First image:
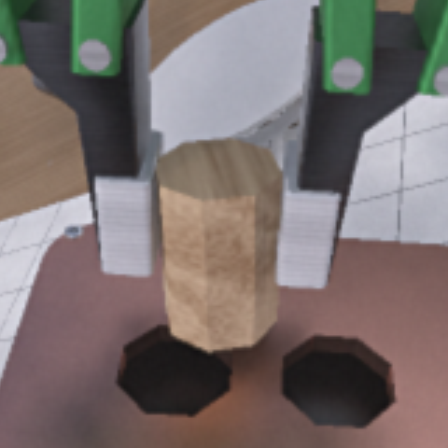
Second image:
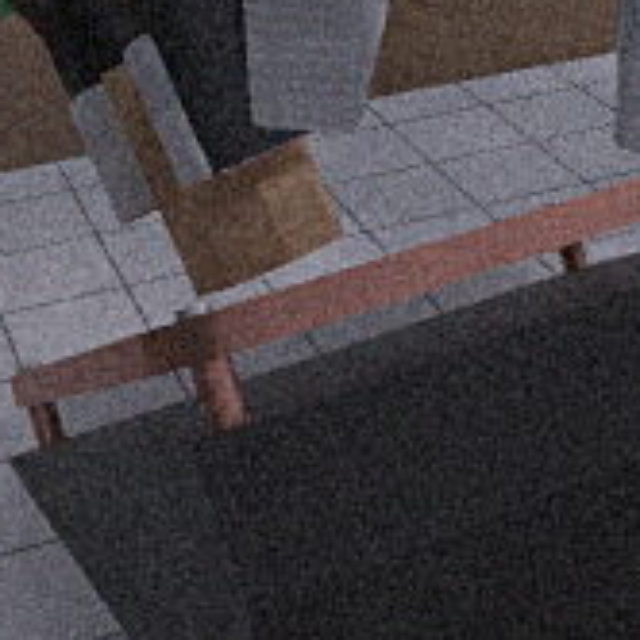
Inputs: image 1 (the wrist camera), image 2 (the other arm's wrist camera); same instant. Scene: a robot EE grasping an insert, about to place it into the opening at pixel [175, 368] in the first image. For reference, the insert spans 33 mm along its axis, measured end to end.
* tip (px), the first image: (221, 313)
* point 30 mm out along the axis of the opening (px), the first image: (172, 257)
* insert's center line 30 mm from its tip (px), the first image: (217, 182)
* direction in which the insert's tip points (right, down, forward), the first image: [-0.01, 0.78, 0.63]
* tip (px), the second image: (271, 263)
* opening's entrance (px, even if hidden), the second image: (375, 261)
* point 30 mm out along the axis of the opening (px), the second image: (311, 53)
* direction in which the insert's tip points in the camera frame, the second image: [0.39, 0.92, 0.11]
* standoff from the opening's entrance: 4.0 mm
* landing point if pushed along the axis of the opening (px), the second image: (280, 291)
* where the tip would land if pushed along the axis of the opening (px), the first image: (220, 325)
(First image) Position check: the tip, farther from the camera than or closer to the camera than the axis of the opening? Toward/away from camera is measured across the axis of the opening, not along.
farther
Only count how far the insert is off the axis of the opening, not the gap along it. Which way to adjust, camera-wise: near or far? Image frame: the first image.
Near.
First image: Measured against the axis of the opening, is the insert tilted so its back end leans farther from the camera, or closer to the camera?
farther
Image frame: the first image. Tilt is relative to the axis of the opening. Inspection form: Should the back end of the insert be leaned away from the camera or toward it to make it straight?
The back end should be leaned 8.4° toward the camera.
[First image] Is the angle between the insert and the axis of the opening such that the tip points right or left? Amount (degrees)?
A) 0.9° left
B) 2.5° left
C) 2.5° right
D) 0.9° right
C
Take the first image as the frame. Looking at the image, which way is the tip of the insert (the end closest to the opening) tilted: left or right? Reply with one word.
right
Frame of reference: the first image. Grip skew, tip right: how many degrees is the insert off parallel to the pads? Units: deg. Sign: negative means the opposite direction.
3.1
